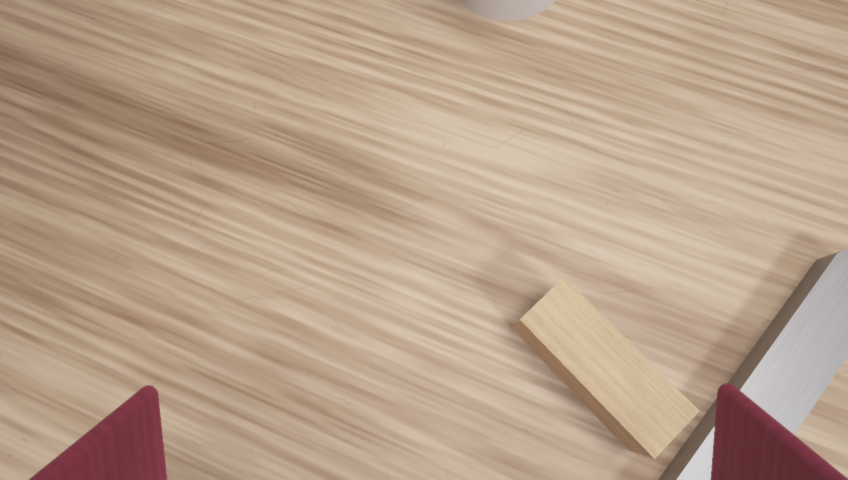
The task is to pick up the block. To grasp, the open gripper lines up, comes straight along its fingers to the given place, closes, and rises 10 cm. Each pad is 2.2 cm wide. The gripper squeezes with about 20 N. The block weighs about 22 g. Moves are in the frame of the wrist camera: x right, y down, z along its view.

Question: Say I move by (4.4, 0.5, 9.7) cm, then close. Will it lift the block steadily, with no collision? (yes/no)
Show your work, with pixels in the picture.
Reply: Open fingertips: (406, 356) and (694, 354)
Their height above the table: 1.1 cm
Way in: clear.
The fingers overlap it by 2.3 cm from their tips.
Width at the pads: 3.3 cm
Once gripped, the pads press on it head-on.
Weight: about 22 g
Center of mass: (596, 365)
The pads can hold that.
Answer: yes
